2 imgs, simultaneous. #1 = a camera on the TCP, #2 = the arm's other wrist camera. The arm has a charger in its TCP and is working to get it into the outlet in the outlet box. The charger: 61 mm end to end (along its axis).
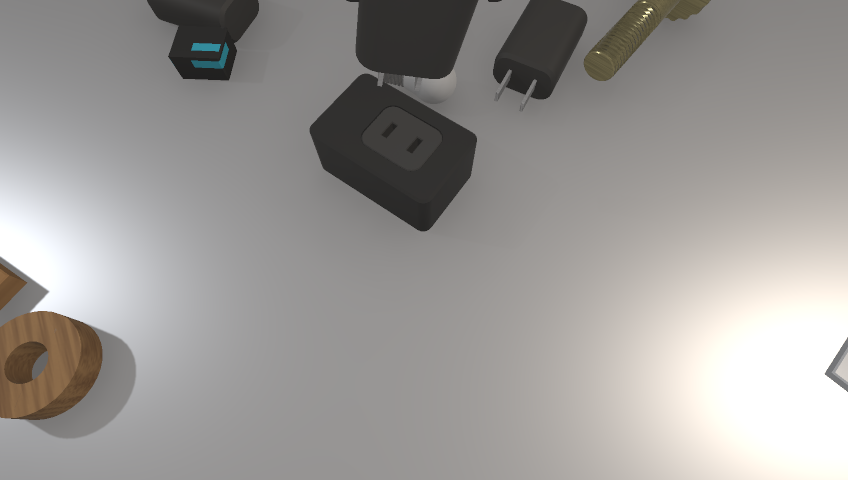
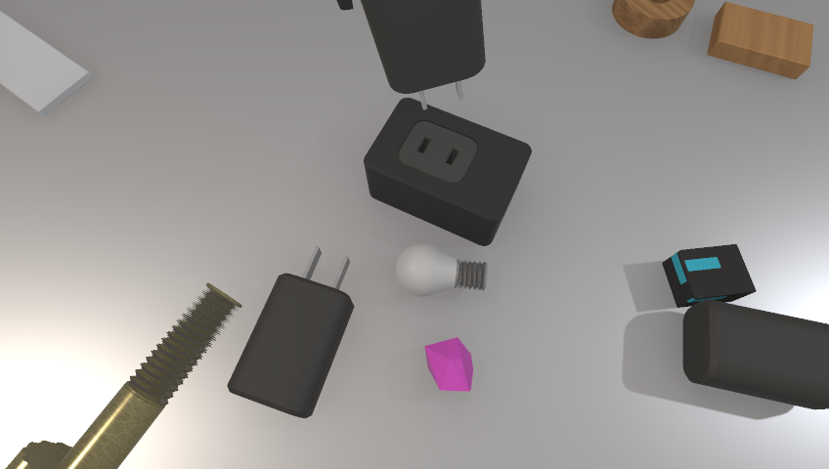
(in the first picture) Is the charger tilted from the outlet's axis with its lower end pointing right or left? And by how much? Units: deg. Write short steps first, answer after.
Lower end at (398, 81)
30 mm back along its center line: (412, 15)
If it were straight, that would be at (393, 7)
The difference has a component of 18.7 px right
At about 3.51 px/mm, that's 18.7 / 3.51 = 5.3 mm
Its top leans asin(5.3 / 30) = 10° that way, so its lower end points left
Answer: left, 10°

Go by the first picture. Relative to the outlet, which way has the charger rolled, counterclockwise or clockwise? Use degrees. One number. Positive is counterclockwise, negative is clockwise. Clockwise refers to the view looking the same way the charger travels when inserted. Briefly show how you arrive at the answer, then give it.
Across its lower end, its midline runs from (377, 78) to (418, 83)
Matched to the outlet, that would run from (382, 69) to (414, 93)
So it's rolled about 35° counterclockwise
Answer: 35

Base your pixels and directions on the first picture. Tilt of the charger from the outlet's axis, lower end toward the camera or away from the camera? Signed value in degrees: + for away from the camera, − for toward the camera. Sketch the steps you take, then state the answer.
Lower end at (398, 81)
30 mm back along its center line: (412, 15)
If it were straight, that would be at (393, 7)
The difference has a component of 7.1 px toward the camera
At about 2.56 px/mm, that's 7.1 / 2.56 = 2.8 mm
Its top leans asin(2.8 / 30) = 5° that way, so its lower end points away from the camera
Answer: 5
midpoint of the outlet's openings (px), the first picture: (401, 137)
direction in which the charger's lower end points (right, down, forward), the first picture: [-0.18, 0.31, 0.93]
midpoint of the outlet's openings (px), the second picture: (438, 150)
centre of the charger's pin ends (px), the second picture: (441, 98)
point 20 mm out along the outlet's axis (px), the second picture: (440, 120)
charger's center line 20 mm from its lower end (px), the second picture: (432, 53)
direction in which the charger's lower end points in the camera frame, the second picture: [0.19, 0.43, 0.88]
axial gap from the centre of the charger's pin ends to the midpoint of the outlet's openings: 32.1 mm
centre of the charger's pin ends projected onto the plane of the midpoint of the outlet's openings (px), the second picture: (437, 151)
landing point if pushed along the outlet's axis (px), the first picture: (402, 136)
